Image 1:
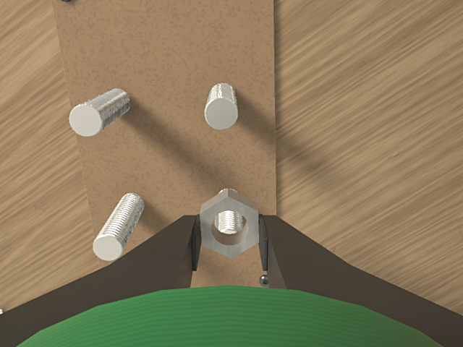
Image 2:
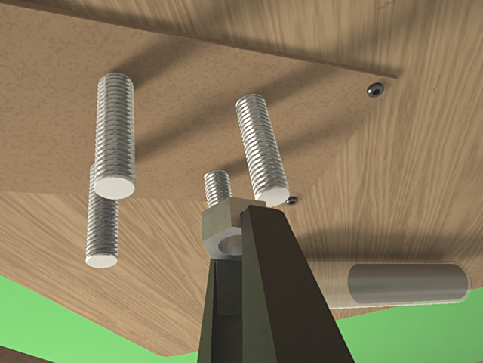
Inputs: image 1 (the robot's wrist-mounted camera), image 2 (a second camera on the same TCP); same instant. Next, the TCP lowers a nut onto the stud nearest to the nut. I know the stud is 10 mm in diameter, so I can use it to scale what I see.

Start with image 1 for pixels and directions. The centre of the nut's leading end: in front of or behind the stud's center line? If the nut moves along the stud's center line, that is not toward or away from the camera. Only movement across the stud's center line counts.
in front
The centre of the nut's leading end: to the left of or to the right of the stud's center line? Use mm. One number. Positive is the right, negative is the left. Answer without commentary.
0
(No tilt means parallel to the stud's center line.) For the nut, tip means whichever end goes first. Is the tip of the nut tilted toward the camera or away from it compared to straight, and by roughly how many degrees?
Away from the camera, 5°
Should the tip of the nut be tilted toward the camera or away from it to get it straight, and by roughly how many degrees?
Toward the camera, 5°
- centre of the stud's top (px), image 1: x=228, y=242
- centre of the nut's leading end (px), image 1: x=229, y=217
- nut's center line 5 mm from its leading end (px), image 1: x=229, y=223
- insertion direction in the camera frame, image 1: [-0.01, -0.33, 0.94]
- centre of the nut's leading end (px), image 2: x=236, y=215
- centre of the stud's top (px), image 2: x=273, y=197
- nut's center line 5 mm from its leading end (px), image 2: x=238, y=232
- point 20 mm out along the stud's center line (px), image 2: x=289, y=265
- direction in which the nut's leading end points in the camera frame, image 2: [-0.07, -0.80, 0.60]
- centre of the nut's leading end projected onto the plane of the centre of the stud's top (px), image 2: x=233, y=193
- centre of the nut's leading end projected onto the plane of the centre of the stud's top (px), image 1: x=229, y=208
